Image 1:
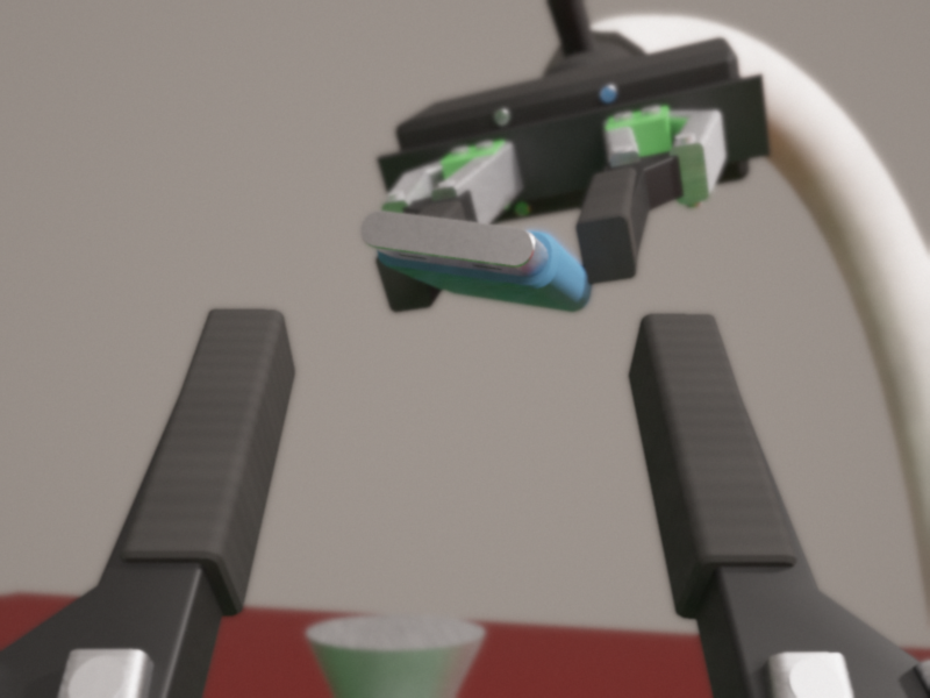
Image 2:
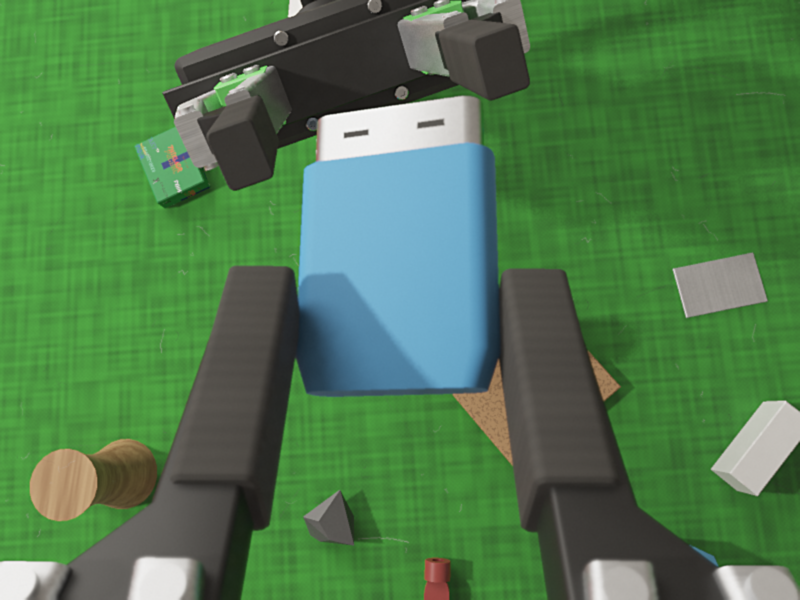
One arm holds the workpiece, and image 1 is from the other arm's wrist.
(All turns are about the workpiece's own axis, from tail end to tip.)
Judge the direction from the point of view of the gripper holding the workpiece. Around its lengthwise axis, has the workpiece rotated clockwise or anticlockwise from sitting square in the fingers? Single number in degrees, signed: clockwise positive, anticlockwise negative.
-16
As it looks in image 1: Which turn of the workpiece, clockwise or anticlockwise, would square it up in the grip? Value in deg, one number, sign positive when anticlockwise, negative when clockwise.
+16
